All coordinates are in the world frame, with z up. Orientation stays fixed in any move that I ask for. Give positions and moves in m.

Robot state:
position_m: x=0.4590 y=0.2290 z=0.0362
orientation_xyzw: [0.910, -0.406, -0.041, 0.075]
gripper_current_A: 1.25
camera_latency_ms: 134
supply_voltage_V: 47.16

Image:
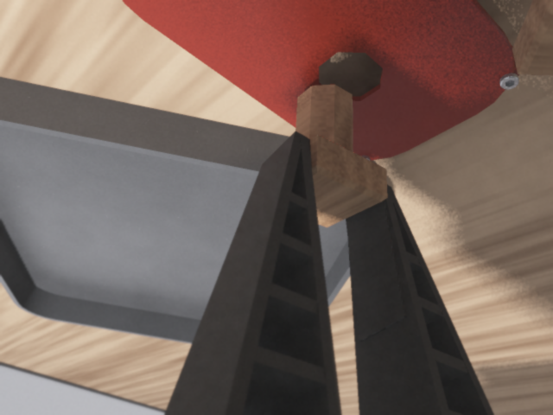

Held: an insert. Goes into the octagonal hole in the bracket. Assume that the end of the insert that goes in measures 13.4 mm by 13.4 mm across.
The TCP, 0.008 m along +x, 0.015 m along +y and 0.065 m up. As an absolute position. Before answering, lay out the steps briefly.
Now at x=0.4590 y=0.2290 z=0.0362
Move by x=0.0080 y=0.0150 z=0.0650
x: 0.4590 + 0.0080 = 0.4670
y: 0.2290 + 0.0150 = 0.2440
z: 0.0362 + 0.0650 = 0.1012
So: x=0.4670 y=0.2440 z=0.1012
